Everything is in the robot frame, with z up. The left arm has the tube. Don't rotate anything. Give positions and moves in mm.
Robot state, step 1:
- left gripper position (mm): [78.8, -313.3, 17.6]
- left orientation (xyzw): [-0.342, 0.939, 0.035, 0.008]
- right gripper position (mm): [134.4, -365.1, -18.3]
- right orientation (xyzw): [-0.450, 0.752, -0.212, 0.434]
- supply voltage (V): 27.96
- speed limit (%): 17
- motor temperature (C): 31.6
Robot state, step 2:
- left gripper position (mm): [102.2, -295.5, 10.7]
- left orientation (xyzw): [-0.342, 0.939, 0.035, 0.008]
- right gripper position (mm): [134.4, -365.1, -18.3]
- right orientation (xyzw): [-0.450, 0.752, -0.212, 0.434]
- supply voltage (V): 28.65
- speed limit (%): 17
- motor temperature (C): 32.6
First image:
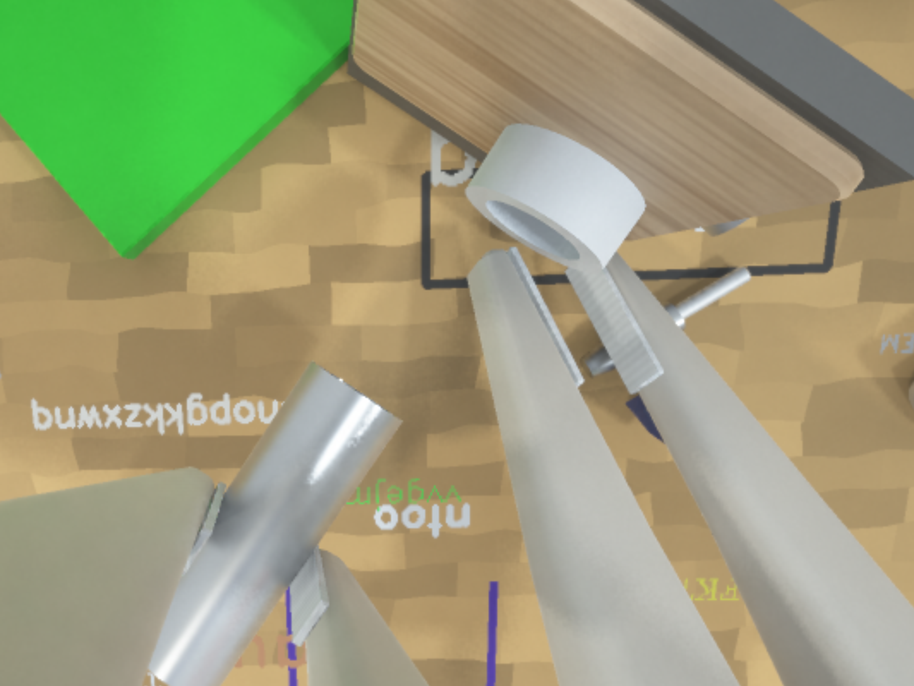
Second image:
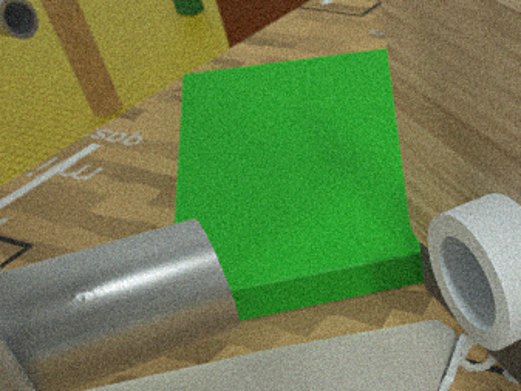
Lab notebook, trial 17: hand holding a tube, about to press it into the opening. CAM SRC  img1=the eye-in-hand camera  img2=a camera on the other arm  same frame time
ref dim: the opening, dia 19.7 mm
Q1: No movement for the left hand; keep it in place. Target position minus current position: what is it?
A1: [0.0, 0.0, 0.0]
